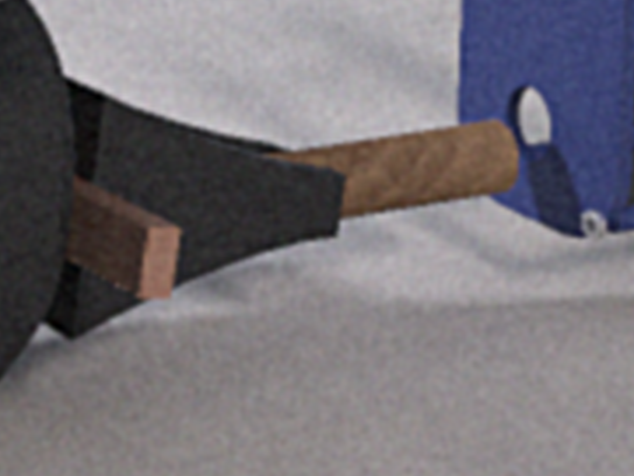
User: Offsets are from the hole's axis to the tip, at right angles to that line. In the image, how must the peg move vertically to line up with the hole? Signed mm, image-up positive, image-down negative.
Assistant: +5.4 mm

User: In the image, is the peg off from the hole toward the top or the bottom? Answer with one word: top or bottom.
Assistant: bottom

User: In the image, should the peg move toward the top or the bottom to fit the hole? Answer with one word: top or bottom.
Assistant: top

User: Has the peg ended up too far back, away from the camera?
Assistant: No

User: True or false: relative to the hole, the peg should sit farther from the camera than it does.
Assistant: True

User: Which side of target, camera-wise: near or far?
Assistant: Near.
